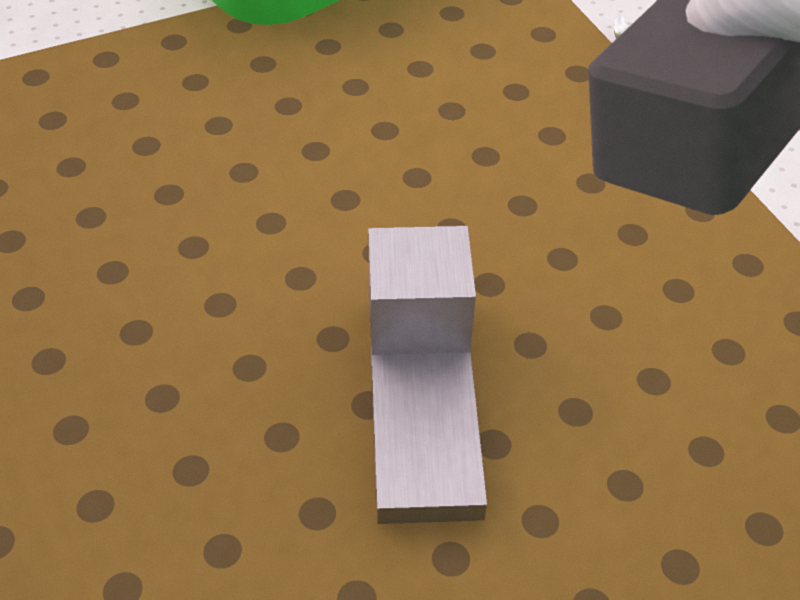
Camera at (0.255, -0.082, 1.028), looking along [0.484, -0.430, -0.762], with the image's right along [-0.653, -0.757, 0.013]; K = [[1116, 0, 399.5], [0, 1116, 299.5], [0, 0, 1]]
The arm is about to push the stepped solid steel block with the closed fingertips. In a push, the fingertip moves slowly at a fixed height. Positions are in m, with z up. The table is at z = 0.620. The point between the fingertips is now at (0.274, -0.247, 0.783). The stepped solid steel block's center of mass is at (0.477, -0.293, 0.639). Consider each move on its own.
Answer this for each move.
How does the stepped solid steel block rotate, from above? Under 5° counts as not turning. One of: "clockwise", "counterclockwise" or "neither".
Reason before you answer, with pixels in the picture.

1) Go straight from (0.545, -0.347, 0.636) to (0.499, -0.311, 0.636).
Center of mass: (421, 341)
Path: (412, 208) to (419, 298)
Looking along the push, its line passes 0.001 m left of the center of mass.
That leaves almost no lever to turn it.
Answer: neither

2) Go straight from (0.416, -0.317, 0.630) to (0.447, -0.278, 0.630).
Center of mass: (421, 341)
Path: (556, 410) to (440, 413)
Looking along the push, its line passes 0.033 m left of the center of mass.
Pushing on the left turns it clockwise.
Answer: clockwise

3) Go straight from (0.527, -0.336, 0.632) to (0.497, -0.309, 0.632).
Center of mass: (421, 341)
Path: (418, 242) to (418, 307)
Looking along the push, its line passes 0.001 m right of the center of mass.
That leaves almost no lever to turn it.
Answer: neither
